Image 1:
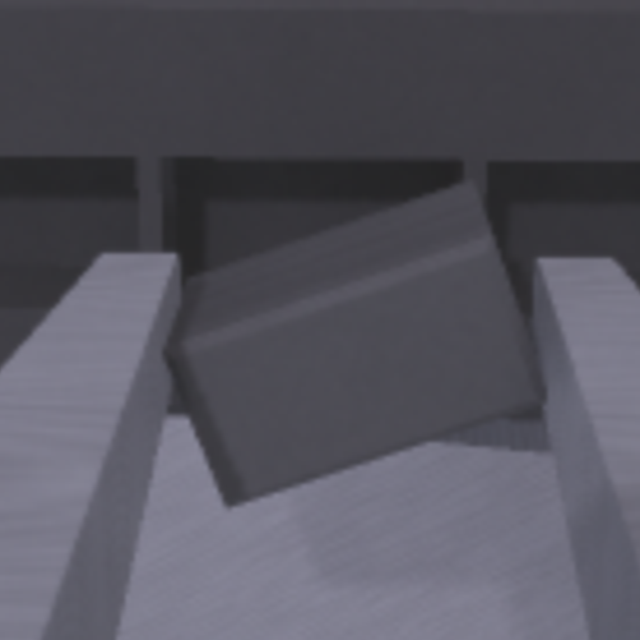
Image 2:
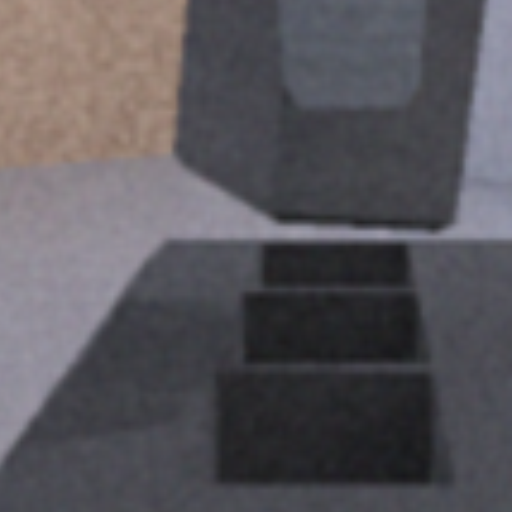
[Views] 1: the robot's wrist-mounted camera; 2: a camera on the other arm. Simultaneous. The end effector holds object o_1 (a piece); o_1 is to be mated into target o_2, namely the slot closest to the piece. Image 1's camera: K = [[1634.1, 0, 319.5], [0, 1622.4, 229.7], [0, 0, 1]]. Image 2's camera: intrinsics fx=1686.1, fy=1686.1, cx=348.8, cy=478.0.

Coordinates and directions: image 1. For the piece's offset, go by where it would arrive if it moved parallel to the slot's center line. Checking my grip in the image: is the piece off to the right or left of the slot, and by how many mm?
Right, 4.1 mm
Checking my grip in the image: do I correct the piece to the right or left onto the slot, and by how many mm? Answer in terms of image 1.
Left, 4.1 mm
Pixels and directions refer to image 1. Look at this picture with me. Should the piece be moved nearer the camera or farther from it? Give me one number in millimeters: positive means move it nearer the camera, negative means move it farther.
+1.6 mm
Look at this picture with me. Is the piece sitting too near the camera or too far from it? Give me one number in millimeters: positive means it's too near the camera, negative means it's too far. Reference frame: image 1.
-1.6 mm
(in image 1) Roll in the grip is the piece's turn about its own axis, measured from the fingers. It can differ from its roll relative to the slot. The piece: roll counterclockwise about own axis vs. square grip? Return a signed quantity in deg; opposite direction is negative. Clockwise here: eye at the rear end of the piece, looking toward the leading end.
20
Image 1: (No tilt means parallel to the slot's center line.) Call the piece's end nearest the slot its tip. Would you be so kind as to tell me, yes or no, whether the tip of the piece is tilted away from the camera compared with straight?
Yes
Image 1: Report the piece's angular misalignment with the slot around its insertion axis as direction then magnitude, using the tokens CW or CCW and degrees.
CCW 20
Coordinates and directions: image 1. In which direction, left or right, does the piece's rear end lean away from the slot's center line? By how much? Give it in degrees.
0 degrees
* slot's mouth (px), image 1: (311, 236)
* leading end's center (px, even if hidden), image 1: (355, 298)
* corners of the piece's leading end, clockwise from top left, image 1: (201, 282), (465, 190), (510, 315), (249, 403)
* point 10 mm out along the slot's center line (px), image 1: (307, 278)
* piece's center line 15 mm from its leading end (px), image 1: (356, 353)
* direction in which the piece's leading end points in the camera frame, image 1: [0.02, -0.24, 0.97]
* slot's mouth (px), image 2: (327, 324)
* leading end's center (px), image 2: (302, 199)
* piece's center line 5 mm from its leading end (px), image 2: (310, 130)
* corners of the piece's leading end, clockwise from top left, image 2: (184, 169), (323, 179), (437, 233), (276, 223)
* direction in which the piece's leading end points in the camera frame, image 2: [-0.12, 0.95, 0.29]
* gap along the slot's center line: 10.2 mm
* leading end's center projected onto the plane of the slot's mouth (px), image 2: (303, 335)
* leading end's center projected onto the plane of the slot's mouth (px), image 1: (356, 255)
